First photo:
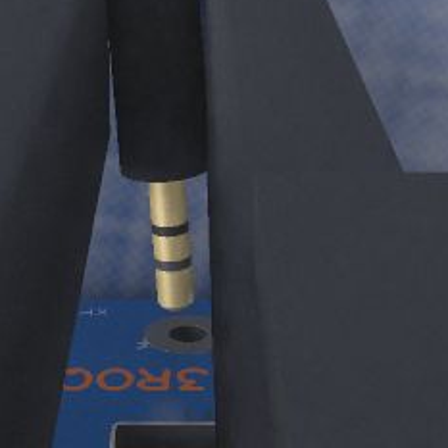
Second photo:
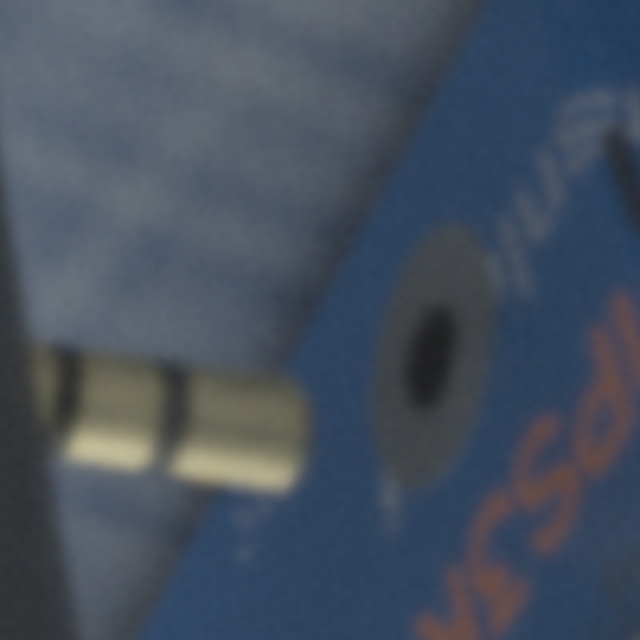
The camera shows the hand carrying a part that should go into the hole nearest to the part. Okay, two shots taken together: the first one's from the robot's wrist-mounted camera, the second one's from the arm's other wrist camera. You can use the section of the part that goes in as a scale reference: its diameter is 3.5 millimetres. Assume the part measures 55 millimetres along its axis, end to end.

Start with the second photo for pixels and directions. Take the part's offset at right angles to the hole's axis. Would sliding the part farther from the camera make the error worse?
No

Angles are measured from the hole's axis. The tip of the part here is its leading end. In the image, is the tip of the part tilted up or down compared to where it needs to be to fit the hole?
up

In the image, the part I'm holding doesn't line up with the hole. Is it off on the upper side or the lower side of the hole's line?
lower

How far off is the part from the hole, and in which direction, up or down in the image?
3.4 mm down
